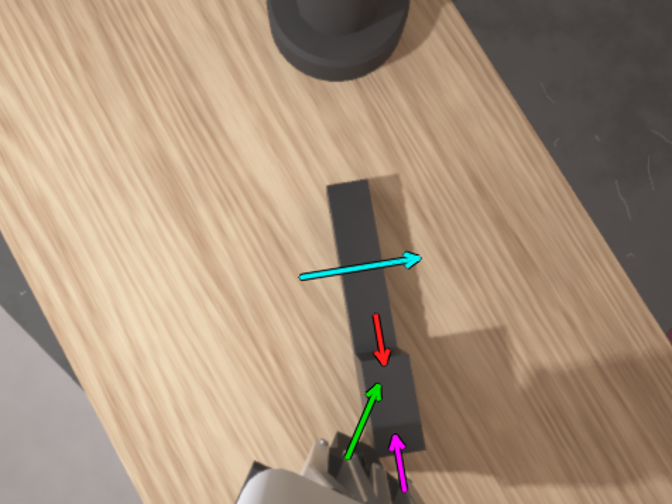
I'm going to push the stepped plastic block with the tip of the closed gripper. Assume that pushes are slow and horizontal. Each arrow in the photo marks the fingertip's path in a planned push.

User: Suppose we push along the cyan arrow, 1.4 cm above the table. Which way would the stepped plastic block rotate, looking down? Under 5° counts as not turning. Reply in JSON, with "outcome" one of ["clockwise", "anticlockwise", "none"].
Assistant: {"outcome": "clockwise"}
